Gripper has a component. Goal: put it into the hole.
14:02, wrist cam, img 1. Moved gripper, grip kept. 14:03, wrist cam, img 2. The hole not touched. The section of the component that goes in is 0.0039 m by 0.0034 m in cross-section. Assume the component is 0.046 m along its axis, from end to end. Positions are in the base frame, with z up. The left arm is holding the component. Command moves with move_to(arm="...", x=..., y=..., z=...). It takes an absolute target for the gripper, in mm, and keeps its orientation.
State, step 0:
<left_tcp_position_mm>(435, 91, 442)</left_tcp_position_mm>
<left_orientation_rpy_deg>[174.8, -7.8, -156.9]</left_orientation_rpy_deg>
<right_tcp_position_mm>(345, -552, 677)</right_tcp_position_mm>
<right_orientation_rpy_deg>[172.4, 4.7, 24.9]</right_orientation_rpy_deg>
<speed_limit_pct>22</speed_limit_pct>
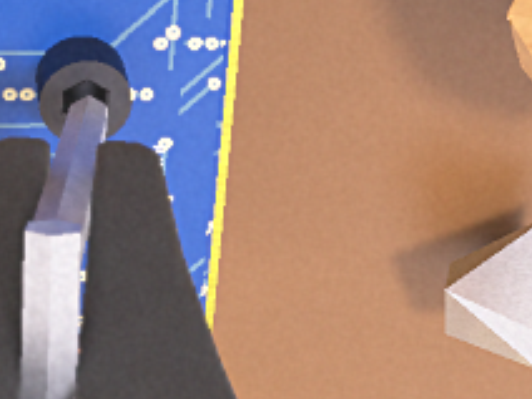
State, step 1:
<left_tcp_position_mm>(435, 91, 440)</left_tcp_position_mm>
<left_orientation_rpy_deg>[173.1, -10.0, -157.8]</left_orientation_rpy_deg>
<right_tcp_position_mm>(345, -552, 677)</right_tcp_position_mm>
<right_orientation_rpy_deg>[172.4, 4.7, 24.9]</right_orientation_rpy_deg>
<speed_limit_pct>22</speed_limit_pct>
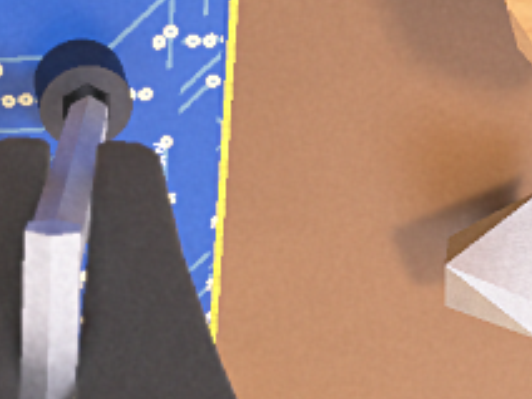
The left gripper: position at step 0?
(435, 91, 442)
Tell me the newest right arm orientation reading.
[172.4, 4.7, 24.9]
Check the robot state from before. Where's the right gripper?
(345, -552, 677)
